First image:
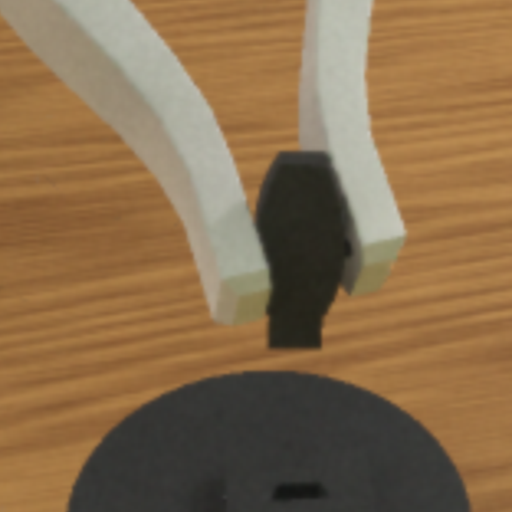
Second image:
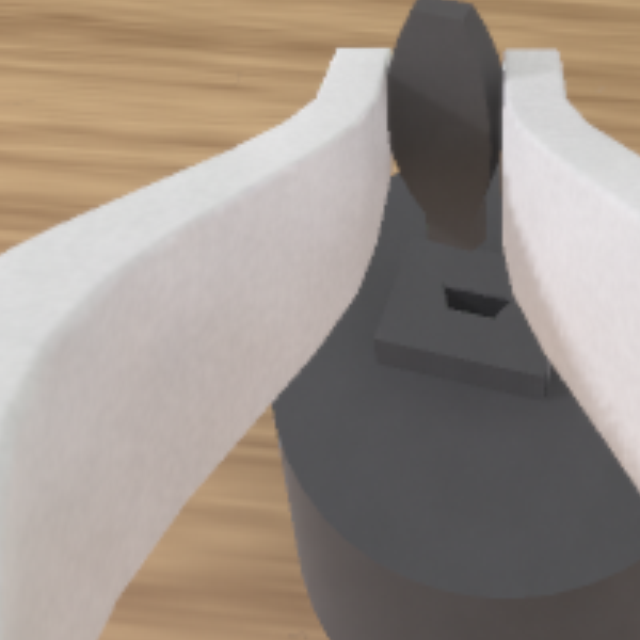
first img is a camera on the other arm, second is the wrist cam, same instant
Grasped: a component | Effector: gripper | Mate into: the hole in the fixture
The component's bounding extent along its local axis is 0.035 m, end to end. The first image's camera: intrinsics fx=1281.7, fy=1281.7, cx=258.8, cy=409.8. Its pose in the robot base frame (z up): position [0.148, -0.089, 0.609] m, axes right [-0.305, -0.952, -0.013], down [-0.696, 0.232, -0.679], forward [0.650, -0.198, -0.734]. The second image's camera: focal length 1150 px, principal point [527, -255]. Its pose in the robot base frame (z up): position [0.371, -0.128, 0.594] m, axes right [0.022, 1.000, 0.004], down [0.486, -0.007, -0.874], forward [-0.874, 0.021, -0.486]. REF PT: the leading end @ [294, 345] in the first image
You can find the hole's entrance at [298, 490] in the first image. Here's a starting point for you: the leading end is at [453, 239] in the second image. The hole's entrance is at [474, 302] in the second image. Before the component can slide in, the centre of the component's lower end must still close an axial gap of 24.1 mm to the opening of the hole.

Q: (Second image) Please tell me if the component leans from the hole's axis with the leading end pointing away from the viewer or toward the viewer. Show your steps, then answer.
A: Leading end at [453, 239]
30 mm back along its center line: [443, 46]
If it were straight, that would be at [445, 56]
The difference has a component of 10.3 px away from the viewer
At about 6.55 px/mm, that's 10.3 / 6.55 = 1.6 mm
Its top leans asin(1.6 / 30) = 3° that way, so its leading end points toward the viewer
=> toward

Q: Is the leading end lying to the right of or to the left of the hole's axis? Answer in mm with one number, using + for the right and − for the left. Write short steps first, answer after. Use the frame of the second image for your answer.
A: Leading end at [453, 239], hole at [474, 302]
Gap along the axis ≈ 24.1 mm
Pushed straight in, it lands at [458, 360]
Its miss has a component of 18.0 px to the left
Scale that way ≈ 7.43 px/mm
Offset = 18.0 / 7.43 = 2.4 mm
=> -2.4

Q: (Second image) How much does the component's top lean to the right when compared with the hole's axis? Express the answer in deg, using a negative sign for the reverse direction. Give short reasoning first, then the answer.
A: Leading end at [453, 239]
30 mm back along its center line: [443, 46]
If it were straight, that would be at [445, 56]
The difference has a component of 1.7 px to the left
At about 9.16 px/mm, that's 1.7 / 9.16 = 0.2 mm
Its top leans asin(0.2 / 30) = 0° that way
=> 0

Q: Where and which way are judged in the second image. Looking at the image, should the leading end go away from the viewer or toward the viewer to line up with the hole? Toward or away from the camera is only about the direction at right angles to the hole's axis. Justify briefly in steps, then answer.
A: The second image: leading end at [453, 239], hole at [474, 302]
The first image: leading end at [294, 345], hole at [298, 490]
Let g be the gap along the axis, d the offset away from the second image's camera, and s the offset to the right in the second image
s ≈ -2.4 mm
In the second image it looks 7.0 mm out along the axis: 0.58 g + 0.82 d + 0.01 s = 7.0
In the first image it looks 21.9 mm out along the axis: 0.63 g - 0.71 d - 0.3 s = 21.9
Solving: g = 24.1 mm, d = -8.5 mm
=> away
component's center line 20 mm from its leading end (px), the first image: [298, 246]
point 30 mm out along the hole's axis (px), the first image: [300, 357]
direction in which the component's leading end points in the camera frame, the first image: [-0.01, 0.64, 0.77]
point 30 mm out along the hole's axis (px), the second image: [469, 149]
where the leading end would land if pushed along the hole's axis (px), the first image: [293, 450]
